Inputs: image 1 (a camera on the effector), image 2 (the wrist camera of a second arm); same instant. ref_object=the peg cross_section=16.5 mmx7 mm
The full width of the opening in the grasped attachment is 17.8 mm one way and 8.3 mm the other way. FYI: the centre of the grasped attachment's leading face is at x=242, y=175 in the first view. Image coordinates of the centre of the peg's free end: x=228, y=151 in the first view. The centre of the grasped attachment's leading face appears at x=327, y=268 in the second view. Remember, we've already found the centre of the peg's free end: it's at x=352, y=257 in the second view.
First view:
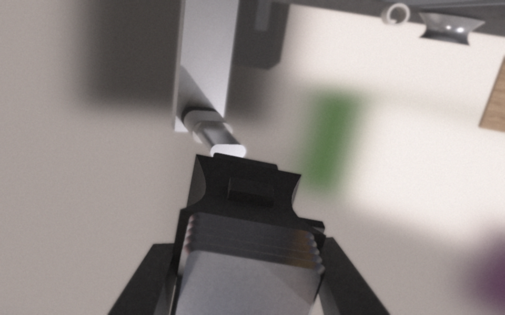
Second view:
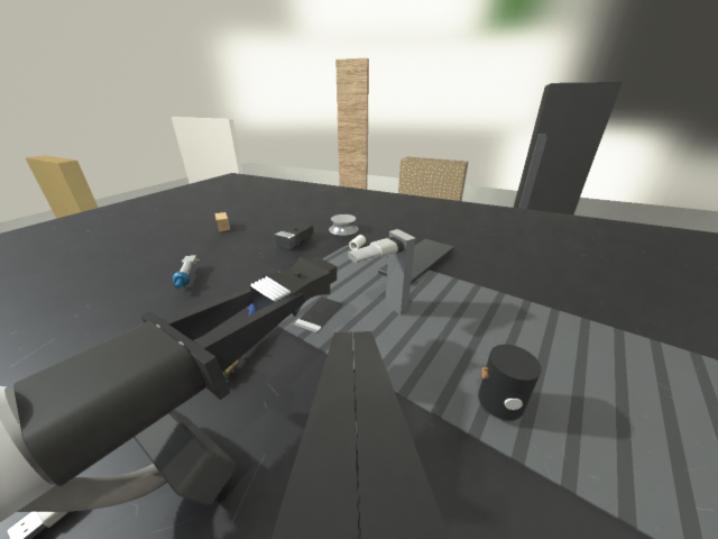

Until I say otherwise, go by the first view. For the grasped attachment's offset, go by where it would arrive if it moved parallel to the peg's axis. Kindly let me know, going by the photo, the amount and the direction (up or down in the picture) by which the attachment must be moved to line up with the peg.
Down, 1.7 mm

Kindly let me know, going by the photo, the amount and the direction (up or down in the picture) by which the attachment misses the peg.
Up, 1.7 mm

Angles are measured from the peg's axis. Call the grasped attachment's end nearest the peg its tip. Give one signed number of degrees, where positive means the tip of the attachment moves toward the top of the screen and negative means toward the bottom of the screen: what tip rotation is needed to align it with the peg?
3

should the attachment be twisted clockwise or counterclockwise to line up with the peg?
counterclockwise

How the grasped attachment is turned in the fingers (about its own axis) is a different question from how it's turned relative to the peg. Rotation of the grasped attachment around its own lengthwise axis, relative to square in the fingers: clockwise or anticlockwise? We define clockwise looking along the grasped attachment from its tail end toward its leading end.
clockwise

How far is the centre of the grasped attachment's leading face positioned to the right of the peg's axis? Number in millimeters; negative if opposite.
-3.3

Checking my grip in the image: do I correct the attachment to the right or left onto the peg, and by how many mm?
Right, 3.3 mm
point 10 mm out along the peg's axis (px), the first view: x=235, y=160
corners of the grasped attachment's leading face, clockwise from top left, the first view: x=213, y=151, x=278, y=164, x=268, y=199, x=206, y=187
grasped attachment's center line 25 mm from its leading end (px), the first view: x=243, y=207
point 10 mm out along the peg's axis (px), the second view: x=343, y=260
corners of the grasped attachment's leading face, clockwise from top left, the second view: x=317, y=256, x=337, y=266, x=337, y=280, x=317, y=270
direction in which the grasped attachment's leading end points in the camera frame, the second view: [0.62, -0.39, 0.68]
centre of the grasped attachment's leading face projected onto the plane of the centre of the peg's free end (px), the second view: x=354, y=260
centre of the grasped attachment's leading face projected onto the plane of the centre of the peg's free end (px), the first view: x=221, y=149
